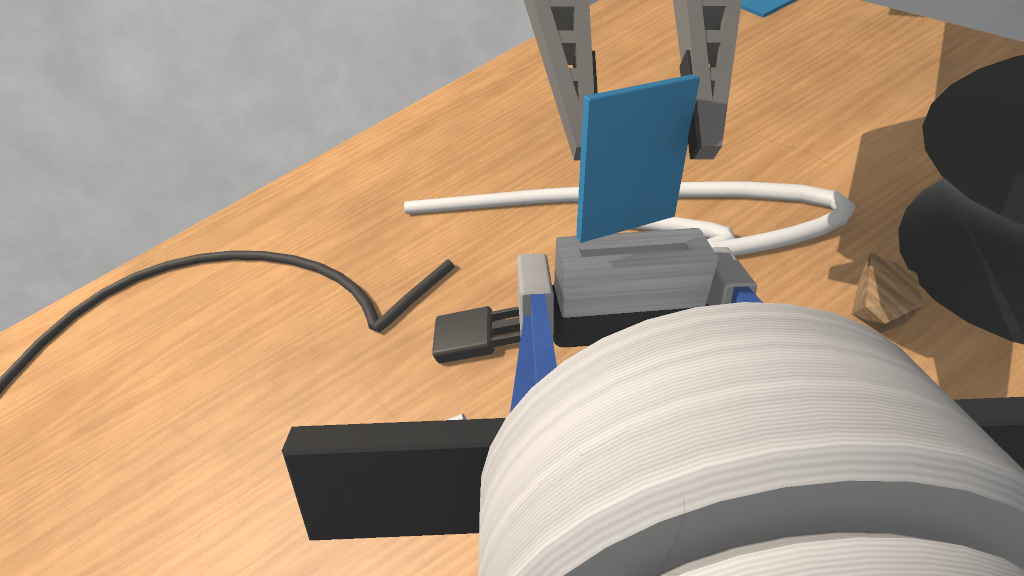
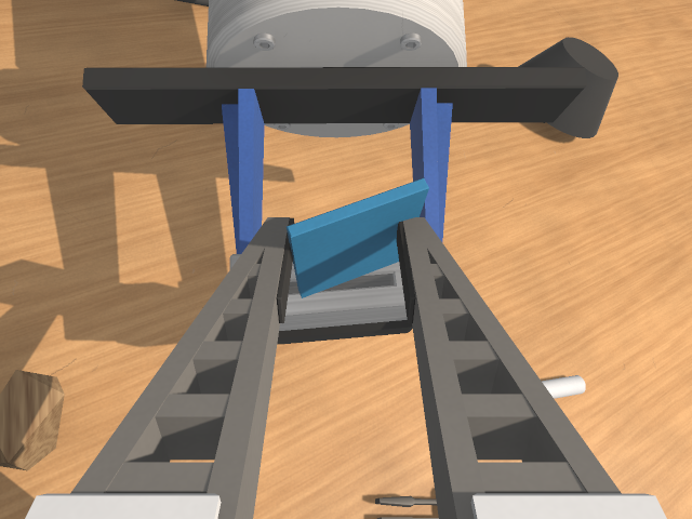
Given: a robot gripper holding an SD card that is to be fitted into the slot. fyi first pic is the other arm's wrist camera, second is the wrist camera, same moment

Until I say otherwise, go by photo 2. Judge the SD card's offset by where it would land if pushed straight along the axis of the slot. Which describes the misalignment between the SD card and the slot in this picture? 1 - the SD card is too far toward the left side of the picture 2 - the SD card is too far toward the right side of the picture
2
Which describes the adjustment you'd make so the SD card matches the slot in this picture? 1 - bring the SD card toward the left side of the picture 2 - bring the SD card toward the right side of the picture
1
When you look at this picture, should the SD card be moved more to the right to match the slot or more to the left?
left
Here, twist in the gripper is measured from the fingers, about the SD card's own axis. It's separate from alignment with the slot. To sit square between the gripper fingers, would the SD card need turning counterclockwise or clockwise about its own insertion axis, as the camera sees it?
Clockwise
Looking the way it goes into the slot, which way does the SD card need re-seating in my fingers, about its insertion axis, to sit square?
Clockwise
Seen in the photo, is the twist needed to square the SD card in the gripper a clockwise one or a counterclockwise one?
It's a clockwise twist.
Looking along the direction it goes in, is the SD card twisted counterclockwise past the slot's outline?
Yes.
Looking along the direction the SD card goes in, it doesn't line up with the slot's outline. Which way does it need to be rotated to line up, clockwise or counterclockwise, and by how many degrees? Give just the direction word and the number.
clockwise 17.0
